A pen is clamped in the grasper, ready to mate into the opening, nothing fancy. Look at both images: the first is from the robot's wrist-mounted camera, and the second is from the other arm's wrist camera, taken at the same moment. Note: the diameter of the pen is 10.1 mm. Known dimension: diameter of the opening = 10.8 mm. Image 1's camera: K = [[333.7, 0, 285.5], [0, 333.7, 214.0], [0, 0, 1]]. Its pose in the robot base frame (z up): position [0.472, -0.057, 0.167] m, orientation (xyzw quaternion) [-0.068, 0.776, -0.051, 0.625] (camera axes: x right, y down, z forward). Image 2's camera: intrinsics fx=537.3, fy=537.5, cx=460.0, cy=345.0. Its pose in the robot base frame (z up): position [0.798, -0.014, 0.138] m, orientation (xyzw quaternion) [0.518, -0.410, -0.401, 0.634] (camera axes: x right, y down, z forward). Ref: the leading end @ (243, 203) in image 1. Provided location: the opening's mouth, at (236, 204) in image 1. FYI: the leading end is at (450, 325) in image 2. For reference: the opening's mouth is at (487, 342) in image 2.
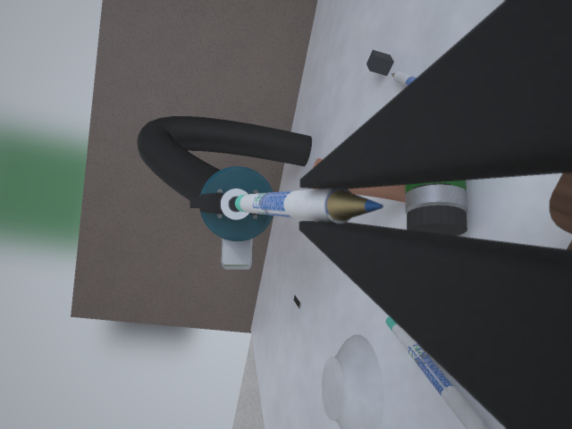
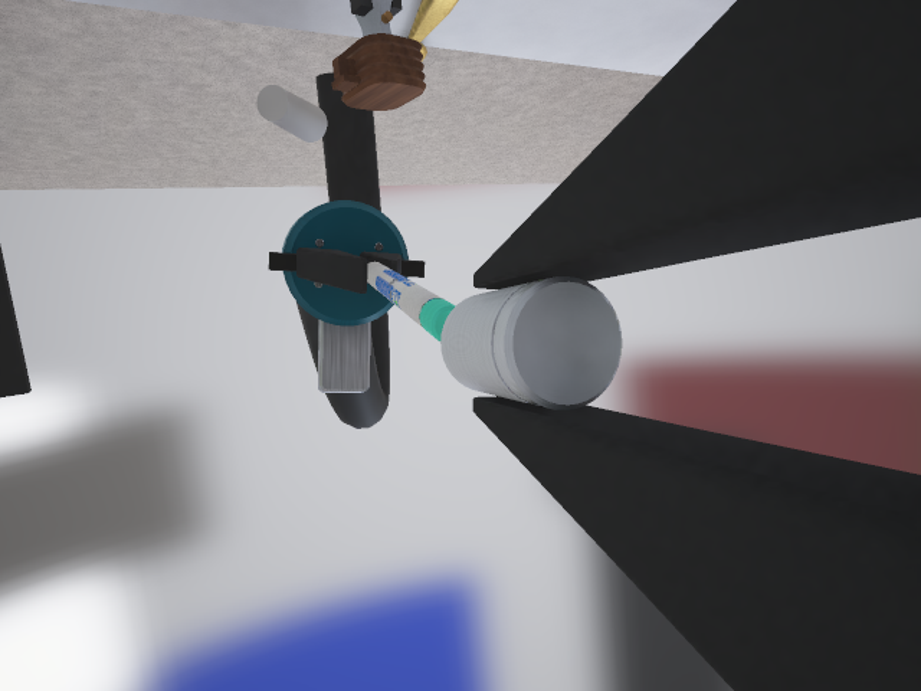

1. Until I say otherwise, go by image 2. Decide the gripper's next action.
Swing the pen's rear end 14° toward the bottom of the picture, pivoting on its leading end. Shift the pen 4.3 mm toward the bottom of the picture and 0.8 mm nearer to the camera. Then guide it straight in.
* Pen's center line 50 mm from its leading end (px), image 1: (270, 203)
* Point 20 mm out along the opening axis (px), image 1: (235, 204)
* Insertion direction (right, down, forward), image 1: [-0.13, -0.03, 0.99]
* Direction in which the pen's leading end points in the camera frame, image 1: [-0.36, -0.04, 0.93]
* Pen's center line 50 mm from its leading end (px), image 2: (405, 294)
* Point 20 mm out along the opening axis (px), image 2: (456, 342)
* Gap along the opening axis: 26.7 mm
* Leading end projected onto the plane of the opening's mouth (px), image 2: (490, 322)
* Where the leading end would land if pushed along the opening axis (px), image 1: (243, 203)
